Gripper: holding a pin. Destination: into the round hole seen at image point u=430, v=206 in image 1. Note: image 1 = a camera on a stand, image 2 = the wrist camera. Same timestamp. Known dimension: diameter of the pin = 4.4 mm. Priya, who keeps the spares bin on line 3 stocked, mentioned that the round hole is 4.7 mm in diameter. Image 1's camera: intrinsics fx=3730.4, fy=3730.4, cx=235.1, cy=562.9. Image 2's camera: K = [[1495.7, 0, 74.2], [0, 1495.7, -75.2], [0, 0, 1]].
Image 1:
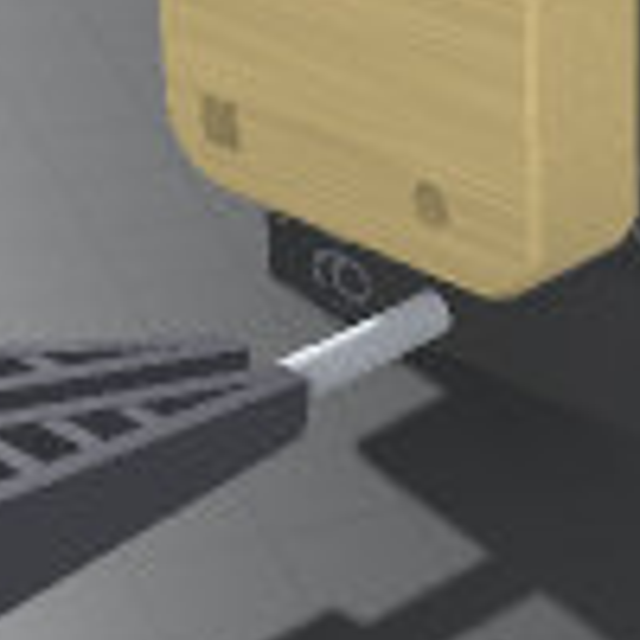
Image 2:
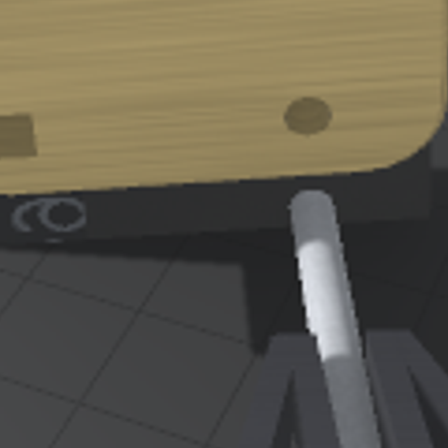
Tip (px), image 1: (433, 312)
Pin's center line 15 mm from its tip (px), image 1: (322, 367)
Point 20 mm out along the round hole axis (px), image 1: (278, 278)
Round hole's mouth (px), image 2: (308, 116)
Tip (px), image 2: (311, 206)
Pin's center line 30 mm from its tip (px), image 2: (352, 436)
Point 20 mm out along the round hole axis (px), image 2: (334, 254)
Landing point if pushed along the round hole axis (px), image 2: (311, 205)
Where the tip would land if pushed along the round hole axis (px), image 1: (435, 311)
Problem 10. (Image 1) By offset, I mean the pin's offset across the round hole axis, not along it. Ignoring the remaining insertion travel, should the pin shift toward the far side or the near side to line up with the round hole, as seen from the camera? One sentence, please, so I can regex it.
It should shift toward the near side.
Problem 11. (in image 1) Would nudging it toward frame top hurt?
No
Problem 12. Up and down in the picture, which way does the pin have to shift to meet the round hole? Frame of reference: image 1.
Up
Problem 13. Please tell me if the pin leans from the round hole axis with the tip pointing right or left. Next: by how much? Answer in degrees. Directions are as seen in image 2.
0°
